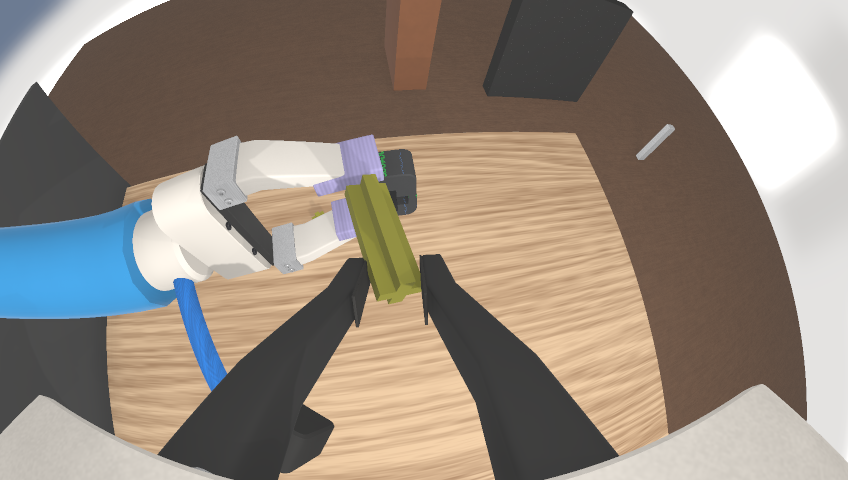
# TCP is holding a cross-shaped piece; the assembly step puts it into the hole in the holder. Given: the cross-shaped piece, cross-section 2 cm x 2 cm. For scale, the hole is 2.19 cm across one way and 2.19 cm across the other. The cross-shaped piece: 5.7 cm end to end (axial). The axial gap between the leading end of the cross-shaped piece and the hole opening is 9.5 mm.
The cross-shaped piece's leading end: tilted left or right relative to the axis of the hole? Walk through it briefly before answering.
Leading end at (365, 188)
50 mm back along its center line: (396, 279)
If it were straight, that would be at (373, 285)
The difference has a component of 23.2 px right
At about 2.4 px/mm, that's 23.2 / 2.4 = 9.7 mm
Its tail end leans asin(9.7 / 50) = 11° that way, so its leading end points left
Answer: Left
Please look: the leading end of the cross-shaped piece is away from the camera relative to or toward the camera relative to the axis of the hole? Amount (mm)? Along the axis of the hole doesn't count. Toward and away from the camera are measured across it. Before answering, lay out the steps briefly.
Leading end at (365, 188), hole at (390, 202)
Gap along the axis ≈ 9.5 mm
Pushed straight in, it lands at (364, 173)
Its miss has a component of 31.1 px toward the camera
Scale that way ≈ 1.08 px/mm
Offset = 31.1 / 1.08 = 28.8 mm
Answer: Toward, 28.8 mm
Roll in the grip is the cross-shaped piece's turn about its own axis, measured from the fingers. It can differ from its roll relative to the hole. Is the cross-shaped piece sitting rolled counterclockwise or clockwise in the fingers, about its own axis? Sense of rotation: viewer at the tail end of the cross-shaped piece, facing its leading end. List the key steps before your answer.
Across its leading end, its midline runs from (345, 189) to (383, 187)
Square in the fingers, that would run from (345, 194) to (384, 182)
So it's rolled about 20° clockwise
Answer: Clockwise
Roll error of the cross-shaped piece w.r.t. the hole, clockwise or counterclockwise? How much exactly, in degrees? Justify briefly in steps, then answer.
Across its leading end, its midline runs from (345, 189) to (383, 187)
Matched to the hole, that would run from (345, 194) to (384, 182)
So it's rolled about 20° clockwise
Answer: Clockwise, 20°
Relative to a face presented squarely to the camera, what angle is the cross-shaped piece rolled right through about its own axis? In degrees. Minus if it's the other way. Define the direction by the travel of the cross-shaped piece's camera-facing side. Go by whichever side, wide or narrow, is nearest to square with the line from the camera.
23
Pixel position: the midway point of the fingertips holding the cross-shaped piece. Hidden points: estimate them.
(394, 268)
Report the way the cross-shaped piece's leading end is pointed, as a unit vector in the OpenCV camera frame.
[-0.35, -0.83, 0.44]
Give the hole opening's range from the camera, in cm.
18.4 cm
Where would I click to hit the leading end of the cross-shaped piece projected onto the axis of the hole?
(391, 215)
